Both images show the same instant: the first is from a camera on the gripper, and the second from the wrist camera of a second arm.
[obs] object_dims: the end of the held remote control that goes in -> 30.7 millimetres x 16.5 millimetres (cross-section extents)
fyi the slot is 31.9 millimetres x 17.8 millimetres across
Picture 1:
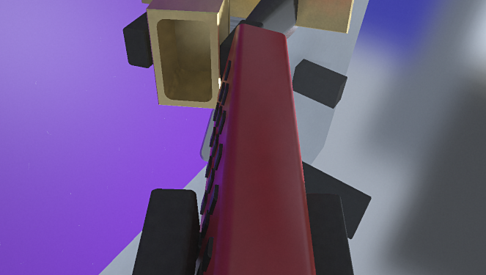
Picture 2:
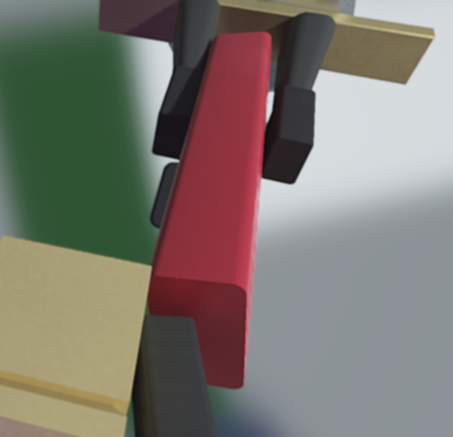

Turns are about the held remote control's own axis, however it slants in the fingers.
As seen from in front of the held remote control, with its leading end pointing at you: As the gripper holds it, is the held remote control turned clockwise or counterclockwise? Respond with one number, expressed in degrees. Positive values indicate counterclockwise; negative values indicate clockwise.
14
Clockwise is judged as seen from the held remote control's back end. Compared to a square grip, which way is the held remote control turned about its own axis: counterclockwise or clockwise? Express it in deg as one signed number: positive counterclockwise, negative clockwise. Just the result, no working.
-14
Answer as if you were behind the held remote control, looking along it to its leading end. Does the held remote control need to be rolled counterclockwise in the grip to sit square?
Yes
